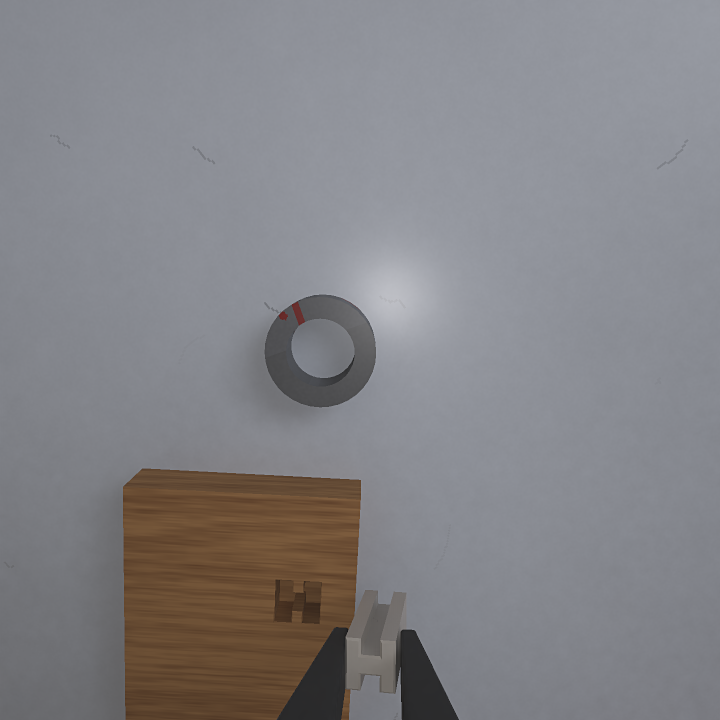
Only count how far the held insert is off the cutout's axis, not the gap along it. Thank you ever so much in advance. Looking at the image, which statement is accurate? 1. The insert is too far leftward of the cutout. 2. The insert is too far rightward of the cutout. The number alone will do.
2

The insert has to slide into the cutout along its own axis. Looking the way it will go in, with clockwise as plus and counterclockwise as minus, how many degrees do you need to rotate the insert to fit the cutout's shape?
+3°

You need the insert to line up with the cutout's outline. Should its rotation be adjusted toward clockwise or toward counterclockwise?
It should be adjusted toward clockwise.

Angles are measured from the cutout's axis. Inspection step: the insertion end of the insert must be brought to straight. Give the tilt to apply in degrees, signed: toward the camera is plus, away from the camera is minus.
11°

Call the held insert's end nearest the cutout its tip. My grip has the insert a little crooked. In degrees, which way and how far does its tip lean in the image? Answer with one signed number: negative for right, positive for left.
-9°

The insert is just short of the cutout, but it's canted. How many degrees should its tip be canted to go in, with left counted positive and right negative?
+9°
